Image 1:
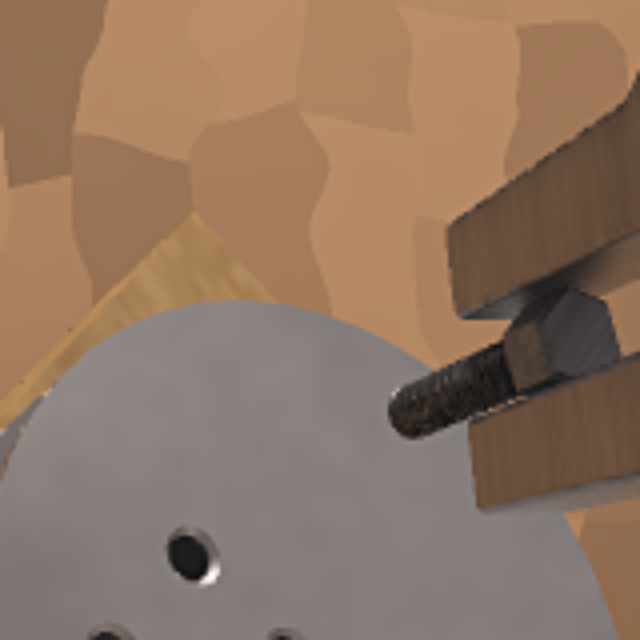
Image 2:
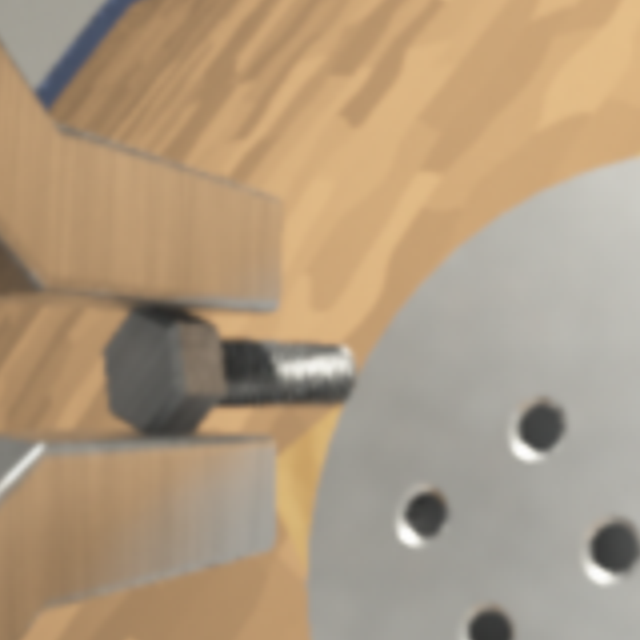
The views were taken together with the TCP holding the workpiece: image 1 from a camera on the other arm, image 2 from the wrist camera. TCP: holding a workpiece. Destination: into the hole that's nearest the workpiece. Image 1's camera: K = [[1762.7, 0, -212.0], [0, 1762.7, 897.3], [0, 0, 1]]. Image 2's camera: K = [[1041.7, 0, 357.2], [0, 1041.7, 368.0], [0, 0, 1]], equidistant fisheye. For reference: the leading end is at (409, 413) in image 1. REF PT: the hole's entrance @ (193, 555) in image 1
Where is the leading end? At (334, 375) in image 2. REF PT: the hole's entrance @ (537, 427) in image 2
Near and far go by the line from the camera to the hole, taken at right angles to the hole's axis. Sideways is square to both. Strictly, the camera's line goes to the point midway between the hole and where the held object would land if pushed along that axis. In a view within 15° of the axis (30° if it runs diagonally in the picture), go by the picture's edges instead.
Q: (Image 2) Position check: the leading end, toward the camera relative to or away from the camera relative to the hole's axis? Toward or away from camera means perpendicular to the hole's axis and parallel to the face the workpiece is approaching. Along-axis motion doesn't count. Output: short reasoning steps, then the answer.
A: Image 2: leading end at (334, 375), hole at (537, 427)
Image 1: leading end at (409, 413), hole at (193, 555)
Let g be the gap along the axis, d the offset away from image 2's camera, and s the offset downward in image 2
s ≈ 1.5 mm
In image 2 it looks 19.6 mm out along the axis: 0.43 g + 0.9 d - 0.01 s = 19.6
In image 1 it looks 26.4 mm out along the axis: 0.67 g - 0.57 d - 0.47 s = 26.4
Solving: g = 41.9 mm, d = 1.8 mm
So: away
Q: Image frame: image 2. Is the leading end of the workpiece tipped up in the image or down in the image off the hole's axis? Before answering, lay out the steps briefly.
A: Leading end at (334, 375)
20 mm back along its center line: (176, 371)
If it were straight, that would be at (191, 329)
The difference has a component of 44.4 px down in the image
At about 12.53 px/mm, that's 44.4 / 12.53 = 3.5 mm
Its rear end leans asin(3.5 / 20) = 10° that way, so its leading end points up in the image
So: up
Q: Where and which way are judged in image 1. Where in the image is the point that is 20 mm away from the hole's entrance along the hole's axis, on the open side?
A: (292, 490)
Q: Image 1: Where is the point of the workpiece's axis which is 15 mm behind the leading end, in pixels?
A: (511, 368)
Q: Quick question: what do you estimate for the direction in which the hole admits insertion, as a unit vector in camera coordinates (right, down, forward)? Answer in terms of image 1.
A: [-0.38, 0.21, 0.90]
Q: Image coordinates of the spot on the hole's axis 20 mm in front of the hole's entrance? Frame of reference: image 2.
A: (464, 402)
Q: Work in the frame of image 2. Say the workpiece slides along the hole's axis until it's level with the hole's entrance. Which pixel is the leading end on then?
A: (520, 434)
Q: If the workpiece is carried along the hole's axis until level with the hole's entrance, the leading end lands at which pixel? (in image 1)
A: (181, 563)
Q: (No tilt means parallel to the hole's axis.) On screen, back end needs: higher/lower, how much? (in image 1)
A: Higher, 7°
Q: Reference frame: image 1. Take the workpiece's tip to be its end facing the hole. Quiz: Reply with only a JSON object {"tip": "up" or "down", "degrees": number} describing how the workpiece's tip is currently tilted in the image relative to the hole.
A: {"tip": "up", "degrees": 7}
